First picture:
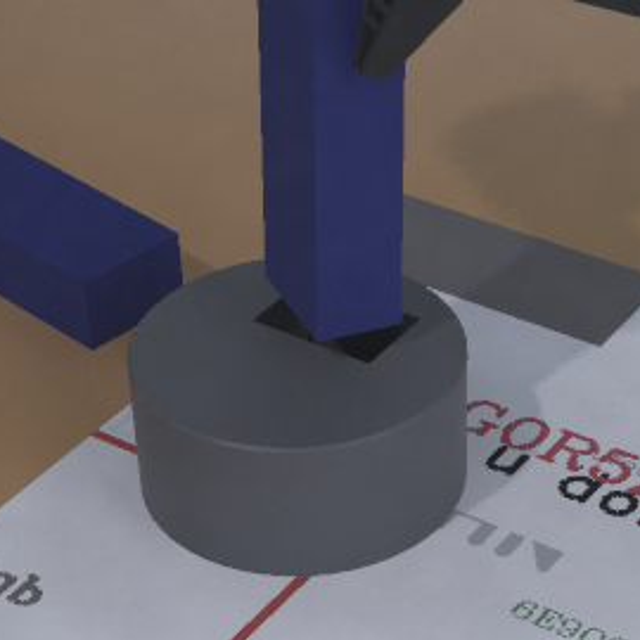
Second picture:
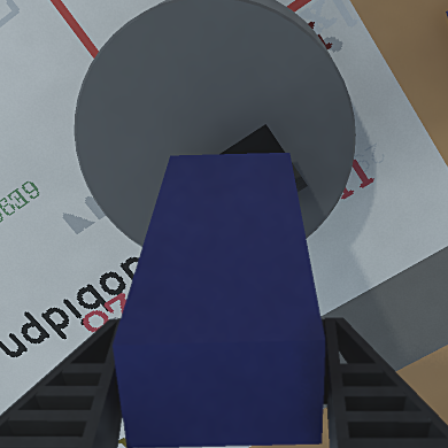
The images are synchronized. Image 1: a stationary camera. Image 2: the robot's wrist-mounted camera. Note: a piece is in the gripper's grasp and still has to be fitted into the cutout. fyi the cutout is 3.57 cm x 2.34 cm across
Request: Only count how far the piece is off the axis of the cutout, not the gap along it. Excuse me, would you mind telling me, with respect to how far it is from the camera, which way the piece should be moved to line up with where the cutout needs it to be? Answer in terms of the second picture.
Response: Farther from the camera
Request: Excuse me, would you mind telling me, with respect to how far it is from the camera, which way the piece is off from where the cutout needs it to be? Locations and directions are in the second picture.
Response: Too near the camera
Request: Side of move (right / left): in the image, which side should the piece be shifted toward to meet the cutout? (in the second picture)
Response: Right
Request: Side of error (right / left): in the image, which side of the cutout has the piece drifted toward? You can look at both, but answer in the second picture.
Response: Left
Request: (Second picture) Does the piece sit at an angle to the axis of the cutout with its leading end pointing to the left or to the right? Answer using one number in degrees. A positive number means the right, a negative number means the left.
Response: -2
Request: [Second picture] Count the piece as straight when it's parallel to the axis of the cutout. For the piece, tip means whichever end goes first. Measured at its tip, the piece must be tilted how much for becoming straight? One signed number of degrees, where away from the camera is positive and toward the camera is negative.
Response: +2°
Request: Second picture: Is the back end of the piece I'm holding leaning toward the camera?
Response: No.
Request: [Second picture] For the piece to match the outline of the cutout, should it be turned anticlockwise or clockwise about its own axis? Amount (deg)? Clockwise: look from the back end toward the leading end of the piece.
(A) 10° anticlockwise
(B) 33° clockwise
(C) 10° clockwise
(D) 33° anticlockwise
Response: D
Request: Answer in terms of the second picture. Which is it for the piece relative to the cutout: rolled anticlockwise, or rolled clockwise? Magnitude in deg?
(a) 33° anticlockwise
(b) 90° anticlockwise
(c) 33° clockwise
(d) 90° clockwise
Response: c
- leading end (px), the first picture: [332, 299]
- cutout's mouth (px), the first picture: [336, 319]
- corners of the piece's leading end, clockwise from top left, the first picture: [265, 275], [346, 258], [401, 323], [317, 342]
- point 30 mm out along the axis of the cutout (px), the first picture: [332, 217]
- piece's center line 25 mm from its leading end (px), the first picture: [331, 210]
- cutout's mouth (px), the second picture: [238, 186]
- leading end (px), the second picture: [231, 189]
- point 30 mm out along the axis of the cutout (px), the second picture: [233, 224]
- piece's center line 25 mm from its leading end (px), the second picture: [229, 226]
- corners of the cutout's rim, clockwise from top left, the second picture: [169, 186], [265, 123], [307, 186], [213, 243]
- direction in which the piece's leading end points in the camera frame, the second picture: [-0.01, -0.43, 0.90]
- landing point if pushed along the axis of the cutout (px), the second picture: [232, 181]
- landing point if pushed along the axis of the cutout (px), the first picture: [333, 324]
